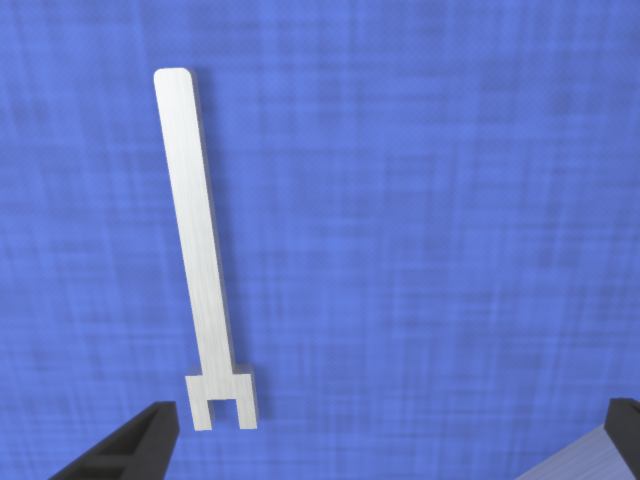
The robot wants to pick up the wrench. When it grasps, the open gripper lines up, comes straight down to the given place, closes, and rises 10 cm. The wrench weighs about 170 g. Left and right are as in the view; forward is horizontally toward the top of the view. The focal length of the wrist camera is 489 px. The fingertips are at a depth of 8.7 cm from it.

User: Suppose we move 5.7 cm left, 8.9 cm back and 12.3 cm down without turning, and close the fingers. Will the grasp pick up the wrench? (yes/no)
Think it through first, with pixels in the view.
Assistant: Open fingertips: (152, 385) and (309, 383)
Their height above the table: 0.3 cm
Way in: clear.
The fingers overlap it by 0.5 cm from their tips.
Width at the pads: 3.0 cm
Once gripped, the pads press on it head-on.
Weight: about 170 g
Center of mass: (207, 286), 5.3 cm horizontally from the middle of where it's gripped
The pads can hold that.
Answer: yes

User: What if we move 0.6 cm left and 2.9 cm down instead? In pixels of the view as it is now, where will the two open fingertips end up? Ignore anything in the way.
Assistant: (189, 329) and (515, 325)

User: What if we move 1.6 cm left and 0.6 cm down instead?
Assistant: (102, 393) and (501, 390)
